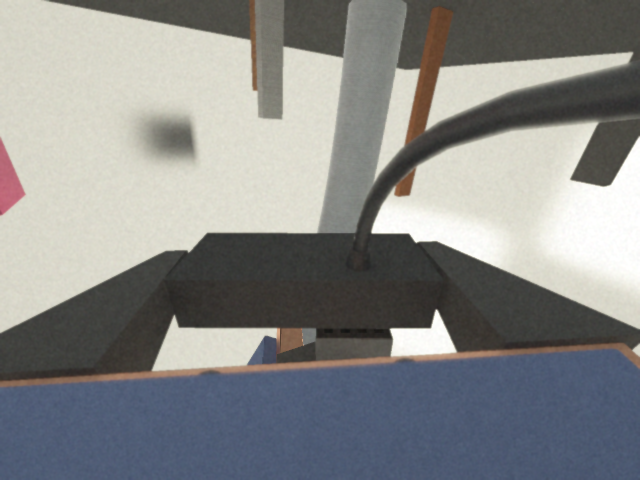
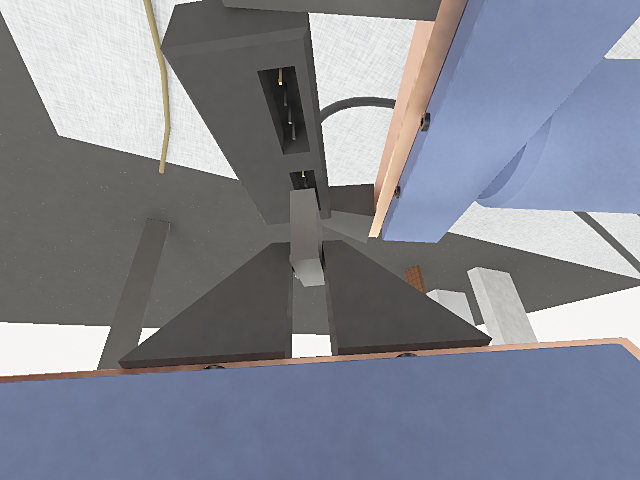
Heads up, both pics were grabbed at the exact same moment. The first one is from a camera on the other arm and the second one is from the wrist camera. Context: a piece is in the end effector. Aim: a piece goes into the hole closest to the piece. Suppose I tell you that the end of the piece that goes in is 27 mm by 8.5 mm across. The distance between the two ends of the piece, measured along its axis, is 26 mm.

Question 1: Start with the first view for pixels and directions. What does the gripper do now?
It's lined up and straight, so guide it straight in.
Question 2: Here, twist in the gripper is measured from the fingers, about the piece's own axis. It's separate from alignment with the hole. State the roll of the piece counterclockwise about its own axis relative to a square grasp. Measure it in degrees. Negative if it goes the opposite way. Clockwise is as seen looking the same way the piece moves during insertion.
7
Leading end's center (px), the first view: x=353, y=329
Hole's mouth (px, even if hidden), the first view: x=354, y=313
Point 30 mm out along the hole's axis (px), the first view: x=350, y=371
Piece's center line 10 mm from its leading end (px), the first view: x=351, y=349
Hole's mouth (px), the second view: x=306, y=193
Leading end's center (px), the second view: x=307, y=209
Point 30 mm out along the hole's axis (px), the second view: x=310, y=264
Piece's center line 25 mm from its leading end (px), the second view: x=310, y=270
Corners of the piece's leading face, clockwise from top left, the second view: x=289, y=190, x=314, y=187, x=321, y=225, x=302, y=227
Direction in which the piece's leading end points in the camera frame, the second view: [-0.06, -0.90, 0.43]
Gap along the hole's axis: 8 mm
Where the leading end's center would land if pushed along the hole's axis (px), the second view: x=306, y=193
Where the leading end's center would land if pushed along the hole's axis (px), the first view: x=354, y=313
